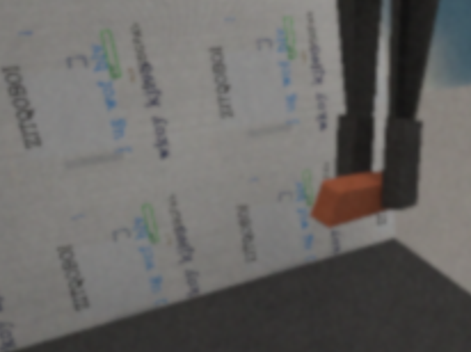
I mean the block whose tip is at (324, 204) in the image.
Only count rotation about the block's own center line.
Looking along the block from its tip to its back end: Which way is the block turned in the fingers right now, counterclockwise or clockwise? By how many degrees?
20.4° clockwise
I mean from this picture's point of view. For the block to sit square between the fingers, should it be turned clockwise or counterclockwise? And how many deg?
20.4° counterclockwise
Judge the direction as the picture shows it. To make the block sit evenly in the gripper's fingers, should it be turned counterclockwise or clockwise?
counterclockwise
